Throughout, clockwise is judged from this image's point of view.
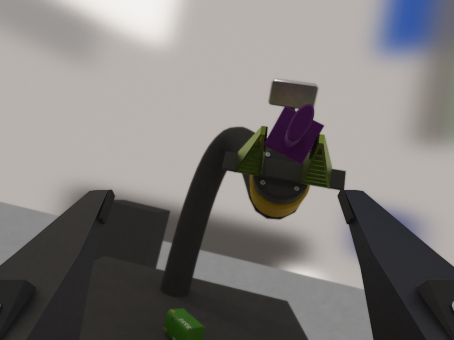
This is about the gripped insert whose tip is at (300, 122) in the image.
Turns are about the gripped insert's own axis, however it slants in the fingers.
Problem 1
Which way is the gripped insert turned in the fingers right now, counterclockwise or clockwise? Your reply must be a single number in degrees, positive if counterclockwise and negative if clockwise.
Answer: -19
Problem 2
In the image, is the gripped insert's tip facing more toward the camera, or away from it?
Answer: toward
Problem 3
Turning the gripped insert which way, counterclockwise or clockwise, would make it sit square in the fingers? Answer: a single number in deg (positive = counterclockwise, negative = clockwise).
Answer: 19
